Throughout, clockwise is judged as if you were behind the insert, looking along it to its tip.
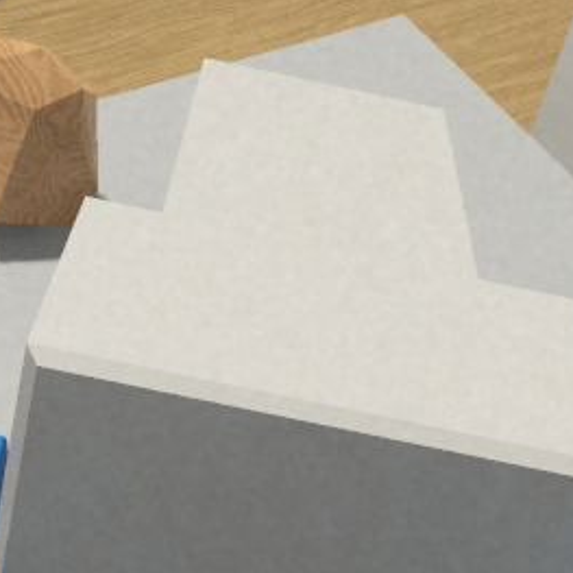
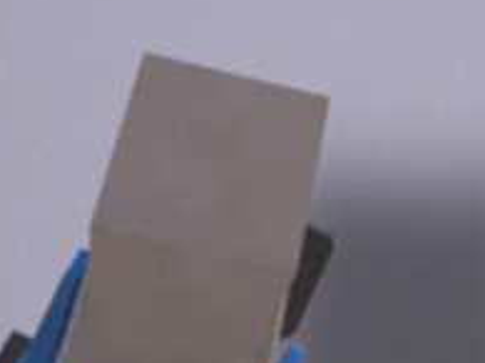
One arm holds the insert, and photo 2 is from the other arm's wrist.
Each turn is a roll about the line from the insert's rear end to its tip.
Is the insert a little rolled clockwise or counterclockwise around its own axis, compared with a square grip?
Clockwise
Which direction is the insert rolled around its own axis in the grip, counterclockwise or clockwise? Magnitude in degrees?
12° clockwise
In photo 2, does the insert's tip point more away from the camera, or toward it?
Toward
